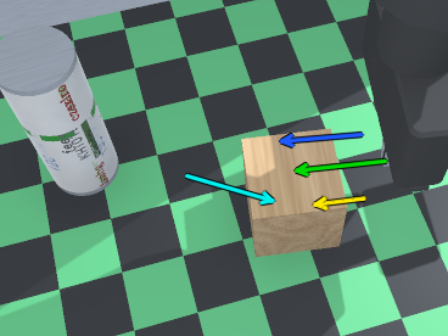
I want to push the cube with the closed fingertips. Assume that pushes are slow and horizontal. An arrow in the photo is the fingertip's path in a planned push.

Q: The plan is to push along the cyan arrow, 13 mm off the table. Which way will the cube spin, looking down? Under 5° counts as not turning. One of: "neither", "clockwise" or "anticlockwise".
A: neither
